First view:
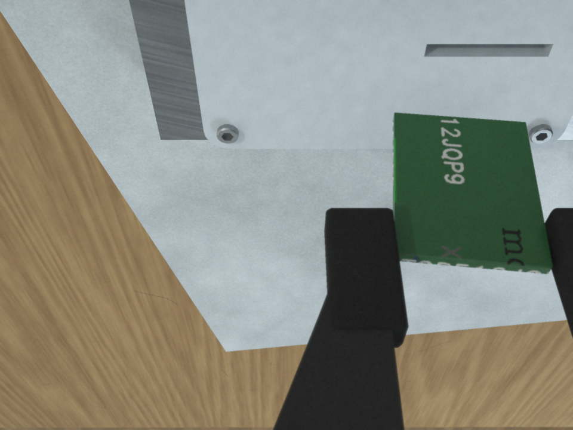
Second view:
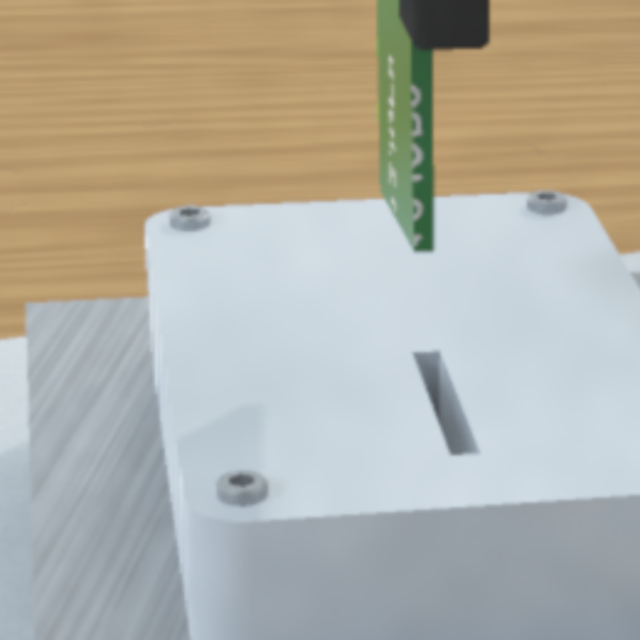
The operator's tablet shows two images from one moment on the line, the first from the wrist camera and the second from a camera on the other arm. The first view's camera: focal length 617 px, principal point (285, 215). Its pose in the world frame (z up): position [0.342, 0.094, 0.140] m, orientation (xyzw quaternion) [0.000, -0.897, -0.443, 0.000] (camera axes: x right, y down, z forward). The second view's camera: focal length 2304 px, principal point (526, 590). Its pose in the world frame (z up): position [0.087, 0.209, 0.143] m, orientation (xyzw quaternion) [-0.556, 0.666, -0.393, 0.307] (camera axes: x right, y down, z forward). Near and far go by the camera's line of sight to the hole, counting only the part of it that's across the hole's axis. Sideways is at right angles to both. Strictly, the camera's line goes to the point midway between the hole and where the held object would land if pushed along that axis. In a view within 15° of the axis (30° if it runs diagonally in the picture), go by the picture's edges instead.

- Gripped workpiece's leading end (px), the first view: (458, 120)
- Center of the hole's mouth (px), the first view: (488, 50)
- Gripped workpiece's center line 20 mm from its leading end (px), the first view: (465, 204)
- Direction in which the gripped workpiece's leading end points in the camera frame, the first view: [0.11, -0.79, 0.60]
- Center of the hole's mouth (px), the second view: (445, 400)
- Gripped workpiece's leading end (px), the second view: (406, 221)
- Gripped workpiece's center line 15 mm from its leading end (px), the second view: (403, 75)
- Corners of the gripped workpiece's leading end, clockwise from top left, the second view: (379, 192), (399, 191), (434, 252), (413, 253)
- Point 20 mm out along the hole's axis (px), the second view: (447, 220)
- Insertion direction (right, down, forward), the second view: [-0.03, 0.86, 0.50]
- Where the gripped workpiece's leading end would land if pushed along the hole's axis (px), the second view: (405, 369)
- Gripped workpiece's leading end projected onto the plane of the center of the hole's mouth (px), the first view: (444, 62)
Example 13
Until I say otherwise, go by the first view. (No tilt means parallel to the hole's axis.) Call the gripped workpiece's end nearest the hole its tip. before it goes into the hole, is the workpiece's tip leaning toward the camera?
no
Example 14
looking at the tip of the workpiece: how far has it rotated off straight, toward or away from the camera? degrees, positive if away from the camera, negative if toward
+3°
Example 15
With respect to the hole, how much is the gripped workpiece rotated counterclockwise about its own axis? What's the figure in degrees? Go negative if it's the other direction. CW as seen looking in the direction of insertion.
0
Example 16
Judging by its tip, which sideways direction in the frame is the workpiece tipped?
Right
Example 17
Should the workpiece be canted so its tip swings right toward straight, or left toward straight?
Left
